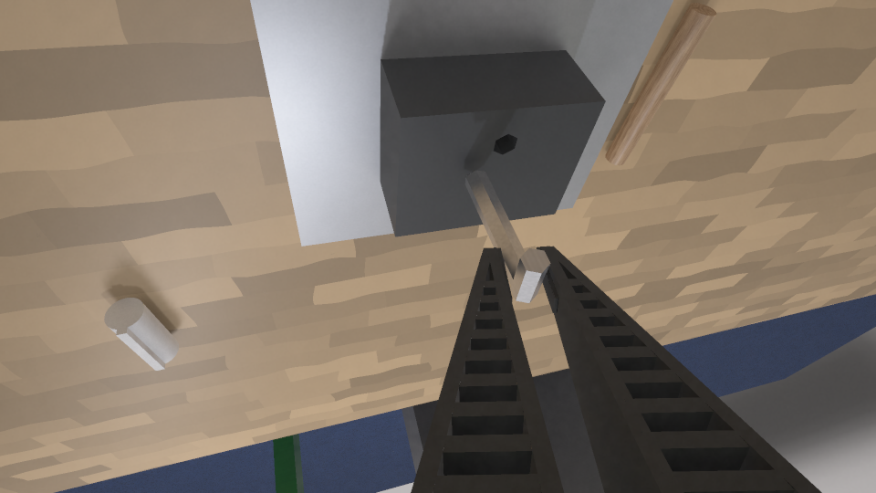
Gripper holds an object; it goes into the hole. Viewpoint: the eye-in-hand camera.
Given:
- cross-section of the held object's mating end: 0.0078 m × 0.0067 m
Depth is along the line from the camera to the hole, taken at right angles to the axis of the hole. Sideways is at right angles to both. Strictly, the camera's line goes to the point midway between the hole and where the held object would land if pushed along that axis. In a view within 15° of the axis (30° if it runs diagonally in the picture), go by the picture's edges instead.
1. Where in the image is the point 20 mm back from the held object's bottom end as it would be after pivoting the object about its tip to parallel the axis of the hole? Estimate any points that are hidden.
(495, 223)
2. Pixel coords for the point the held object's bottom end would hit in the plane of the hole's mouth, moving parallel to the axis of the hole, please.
(471, 169)
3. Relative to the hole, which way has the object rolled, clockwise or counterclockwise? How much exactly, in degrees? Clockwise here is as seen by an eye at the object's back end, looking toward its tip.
counterclockwise, 8°
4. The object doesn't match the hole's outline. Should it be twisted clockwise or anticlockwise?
clockwise
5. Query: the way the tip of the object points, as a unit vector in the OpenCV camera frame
[-0.31, -0.81, 0.49]
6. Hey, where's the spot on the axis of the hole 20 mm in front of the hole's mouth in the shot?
(528, 189)
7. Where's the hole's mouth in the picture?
(505, 144)
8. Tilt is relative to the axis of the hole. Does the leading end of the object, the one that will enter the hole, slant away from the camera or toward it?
toward
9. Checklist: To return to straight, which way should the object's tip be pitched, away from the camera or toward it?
The tip should be pitched 6° away from the camera.
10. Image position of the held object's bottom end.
(474, 176)
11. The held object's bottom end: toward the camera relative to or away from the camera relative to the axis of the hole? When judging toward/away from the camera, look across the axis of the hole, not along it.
away
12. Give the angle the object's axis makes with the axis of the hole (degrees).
6°
